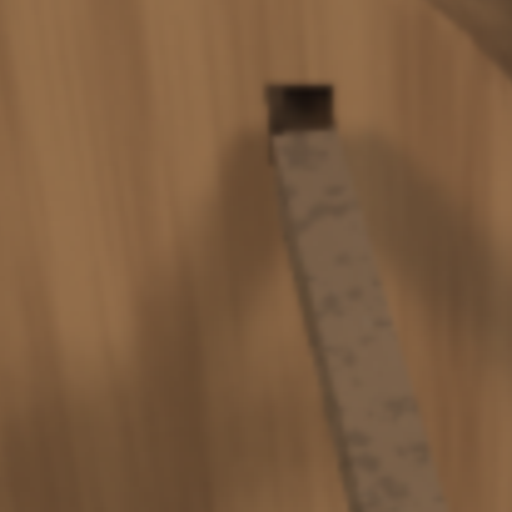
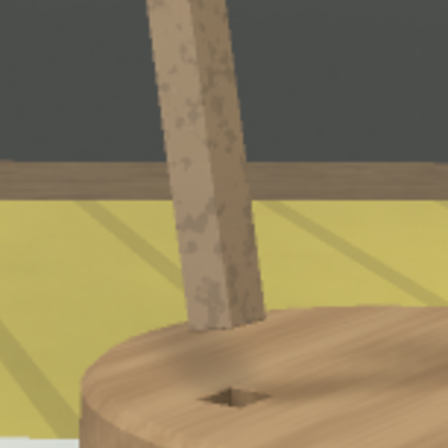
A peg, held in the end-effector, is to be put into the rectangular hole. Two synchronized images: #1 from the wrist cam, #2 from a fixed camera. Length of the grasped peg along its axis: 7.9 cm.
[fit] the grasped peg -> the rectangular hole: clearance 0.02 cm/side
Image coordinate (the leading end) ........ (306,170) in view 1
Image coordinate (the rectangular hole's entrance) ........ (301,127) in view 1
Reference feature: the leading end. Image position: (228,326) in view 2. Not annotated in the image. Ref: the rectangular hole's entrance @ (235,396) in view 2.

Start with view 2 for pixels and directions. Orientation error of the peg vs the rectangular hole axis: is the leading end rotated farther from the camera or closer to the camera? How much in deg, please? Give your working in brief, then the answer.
If it were straight, the peg would be seen about 78° from end-on
It's seen about 86° from end-on
Its back end leans 86 - 78 = 8° farther from the camera, so its leading end points closer to the camera
Final answer: Closer, 8 degrees

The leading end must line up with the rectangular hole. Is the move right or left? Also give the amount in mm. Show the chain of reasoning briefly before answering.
Leading end at (228,326), rectangular hole at (235,396)
Gap along the axis ≈ 7.6 mm
Pushed straight in, it lands at (225,396)
Its miss has a component of 10.4 px left
Scale that way ≈ 9.32 px/mm
Offset = 10.4 / 9.32 = 1.1 mm
Final answer: Right, 1.1 mm
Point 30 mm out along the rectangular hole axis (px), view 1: (271,339)
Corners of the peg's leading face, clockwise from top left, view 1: (271,134), (336,126), (340,205), (278,212)
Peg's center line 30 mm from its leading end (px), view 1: (368,404)
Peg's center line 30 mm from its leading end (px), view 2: (192,45)
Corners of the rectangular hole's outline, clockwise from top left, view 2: (195,399), (231,386), (275,393), (240,407)
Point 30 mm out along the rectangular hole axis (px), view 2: (247,117)
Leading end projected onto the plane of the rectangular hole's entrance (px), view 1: (313,122)
